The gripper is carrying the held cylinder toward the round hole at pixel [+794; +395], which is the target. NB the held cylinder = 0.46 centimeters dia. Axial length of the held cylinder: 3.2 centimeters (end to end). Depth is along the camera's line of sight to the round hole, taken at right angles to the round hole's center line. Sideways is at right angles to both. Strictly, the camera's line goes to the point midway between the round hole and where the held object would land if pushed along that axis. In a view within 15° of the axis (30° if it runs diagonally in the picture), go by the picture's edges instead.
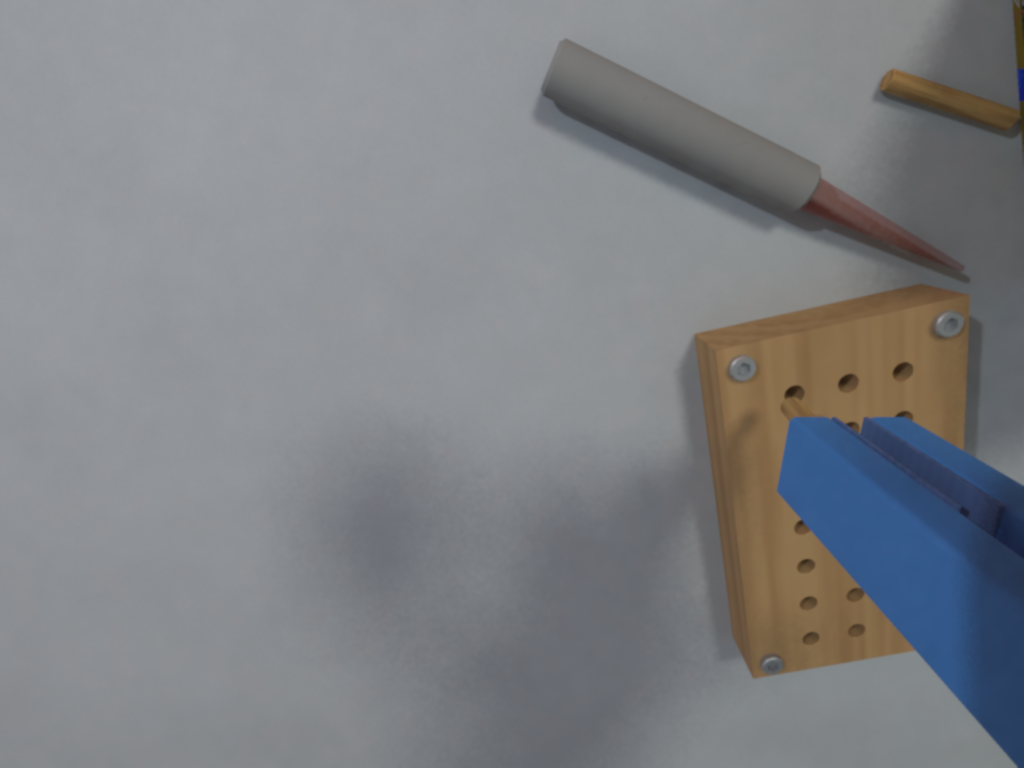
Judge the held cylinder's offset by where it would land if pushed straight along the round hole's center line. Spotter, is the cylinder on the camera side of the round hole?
Yes
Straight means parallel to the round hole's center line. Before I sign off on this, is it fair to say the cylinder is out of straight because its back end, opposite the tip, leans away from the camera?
No
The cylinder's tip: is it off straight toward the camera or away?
Away, by 5°.
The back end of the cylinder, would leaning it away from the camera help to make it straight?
Yes
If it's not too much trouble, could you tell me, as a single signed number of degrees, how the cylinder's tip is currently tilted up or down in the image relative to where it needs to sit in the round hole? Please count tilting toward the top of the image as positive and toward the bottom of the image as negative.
+5°
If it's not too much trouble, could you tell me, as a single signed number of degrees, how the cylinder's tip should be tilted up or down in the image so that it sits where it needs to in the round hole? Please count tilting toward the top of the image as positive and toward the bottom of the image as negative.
-5°
